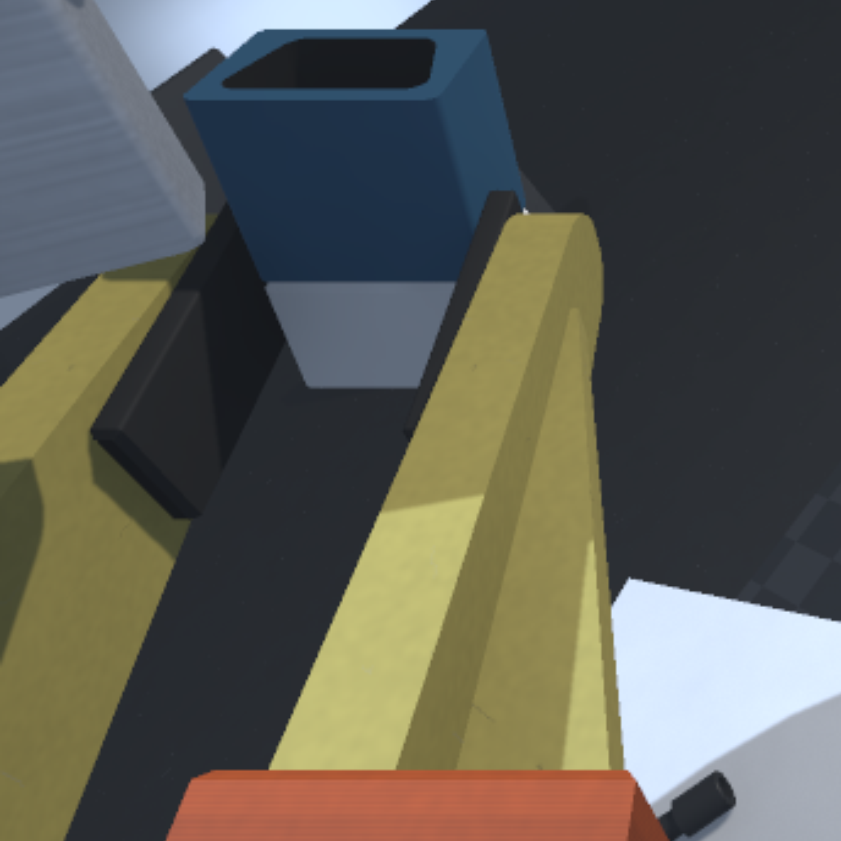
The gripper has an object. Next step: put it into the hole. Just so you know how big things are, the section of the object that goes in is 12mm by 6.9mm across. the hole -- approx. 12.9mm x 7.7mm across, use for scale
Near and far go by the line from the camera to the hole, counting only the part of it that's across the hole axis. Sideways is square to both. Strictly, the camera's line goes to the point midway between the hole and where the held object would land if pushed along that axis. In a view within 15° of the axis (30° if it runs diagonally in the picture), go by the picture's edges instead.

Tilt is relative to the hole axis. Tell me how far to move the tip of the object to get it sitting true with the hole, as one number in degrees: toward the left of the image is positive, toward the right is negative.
6°
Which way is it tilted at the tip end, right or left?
right
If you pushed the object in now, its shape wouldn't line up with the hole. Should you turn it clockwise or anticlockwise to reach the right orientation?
Turn it clockwise.
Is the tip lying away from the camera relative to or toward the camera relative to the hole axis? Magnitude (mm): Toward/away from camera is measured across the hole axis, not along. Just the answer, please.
16.3 mm toward
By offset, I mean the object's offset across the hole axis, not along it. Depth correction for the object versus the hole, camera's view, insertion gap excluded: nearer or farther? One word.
farther
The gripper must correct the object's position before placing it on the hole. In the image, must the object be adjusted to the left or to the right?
To the right
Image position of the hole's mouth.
(343, 62)
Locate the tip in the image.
(93, 243)
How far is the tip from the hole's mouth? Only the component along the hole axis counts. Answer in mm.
0.8 mm
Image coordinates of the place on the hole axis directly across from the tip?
(339, 50)
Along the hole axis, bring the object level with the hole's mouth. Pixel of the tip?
(100, 257)
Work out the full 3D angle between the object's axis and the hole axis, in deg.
8
